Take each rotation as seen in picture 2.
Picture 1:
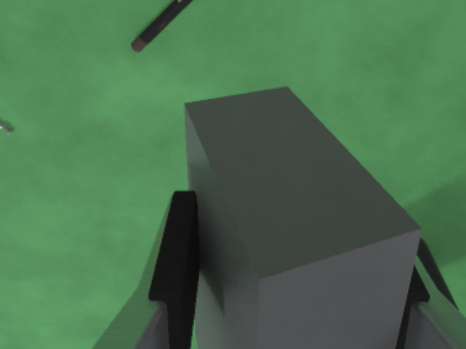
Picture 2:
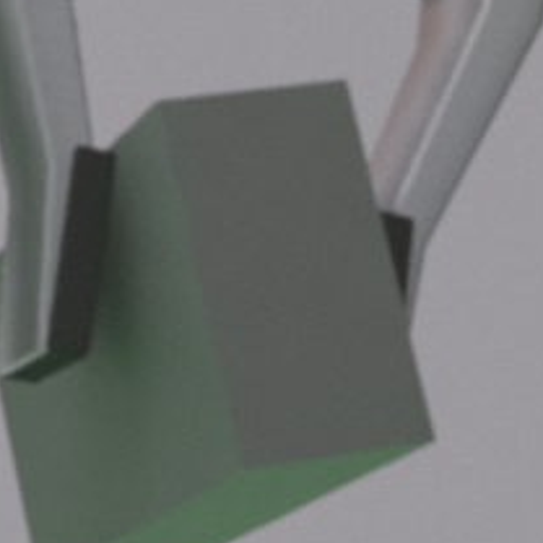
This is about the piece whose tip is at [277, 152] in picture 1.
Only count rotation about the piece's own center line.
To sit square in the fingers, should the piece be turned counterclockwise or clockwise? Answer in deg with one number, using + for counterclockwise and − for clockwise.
-19
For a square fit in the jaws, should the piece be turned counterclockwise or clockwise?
Clockwise
